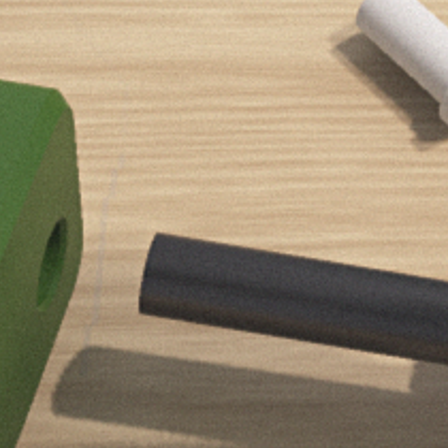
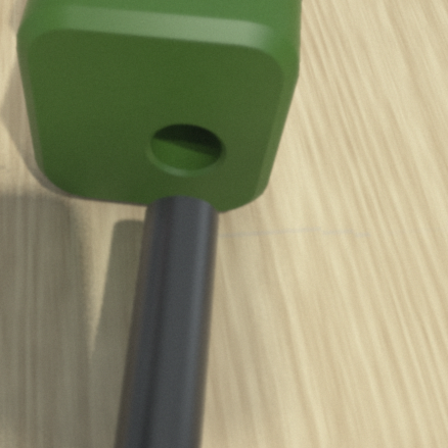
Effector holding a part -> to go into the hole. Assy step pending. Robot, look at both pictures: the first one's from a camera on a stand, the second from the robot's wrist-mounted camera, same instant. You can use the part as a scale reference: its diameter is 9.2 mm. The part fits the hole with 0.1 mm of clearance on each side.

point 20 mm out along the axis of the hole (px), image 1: [229, 293]
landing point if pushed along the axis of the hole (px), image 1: [54, 257]
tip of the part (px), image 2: [181, 217]
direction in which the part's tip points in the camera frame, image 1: [-0.98, -0.17, -0.02]
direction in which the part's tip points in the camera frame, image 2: [0.13, -0.88, 0.46]
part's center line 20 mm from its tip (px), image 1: [326, 302]
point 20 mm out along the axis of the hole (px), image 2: [169, 283]
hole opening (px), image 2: [185, 151]
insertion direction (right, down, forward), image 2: [0.14, -0.86, 0.48]
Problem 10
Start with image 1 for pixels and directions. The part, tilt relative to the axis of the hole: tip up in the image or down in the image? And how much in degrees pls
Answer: 0°
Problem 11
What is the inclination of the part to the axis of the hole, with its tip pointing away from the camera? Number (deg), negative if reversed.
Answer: -1
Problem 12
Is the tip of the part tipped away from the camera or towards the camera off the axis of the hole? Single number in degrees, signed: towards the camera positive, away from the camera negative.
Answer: 1
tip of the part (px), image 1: [149, 272]
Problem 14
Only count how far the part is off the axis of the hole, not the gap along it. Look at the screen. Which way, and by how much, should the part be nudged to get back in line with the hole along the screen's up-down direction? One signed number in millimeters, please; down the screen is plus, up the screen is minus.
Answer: +1 mm
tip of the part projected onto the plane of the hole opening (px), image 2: [190, 148]
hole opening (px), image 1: [52, 264]
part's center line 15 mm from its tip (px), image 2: [170, 327]
